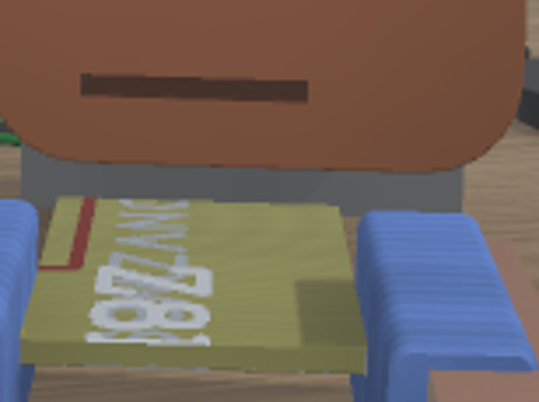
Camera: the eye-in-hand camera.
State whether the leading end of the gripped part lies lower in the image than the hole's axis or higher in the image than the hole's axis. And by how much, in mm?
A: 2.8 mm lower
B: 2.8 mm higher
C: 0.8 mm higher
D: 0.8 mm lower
D
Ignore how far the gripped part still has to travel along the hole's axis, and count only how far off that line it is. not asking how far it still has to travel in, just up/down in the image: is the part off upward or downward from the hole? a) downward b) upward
a
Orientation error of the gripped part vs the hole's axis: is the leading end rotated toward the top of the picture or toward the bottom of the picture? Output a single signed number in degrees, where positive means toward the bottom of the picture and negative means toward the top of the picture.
0
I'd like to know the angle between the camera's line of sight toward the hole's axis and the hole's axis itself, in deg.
14°
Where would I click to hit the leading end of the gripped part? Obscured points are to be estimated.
(198, 212)
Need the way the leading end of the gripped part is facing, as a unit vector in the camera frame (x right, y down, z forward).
[-0.01, -0.16, 0.99]
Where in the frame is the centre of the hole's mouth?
(194, 88)
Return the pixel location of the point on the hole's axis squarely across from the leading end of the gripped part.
(189, 203)
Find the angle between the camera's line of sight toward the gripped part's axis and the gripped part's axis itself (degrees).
18°
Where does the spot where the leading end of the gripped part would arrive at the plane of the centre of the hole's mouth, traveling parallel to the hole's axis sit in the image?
(202, 96)
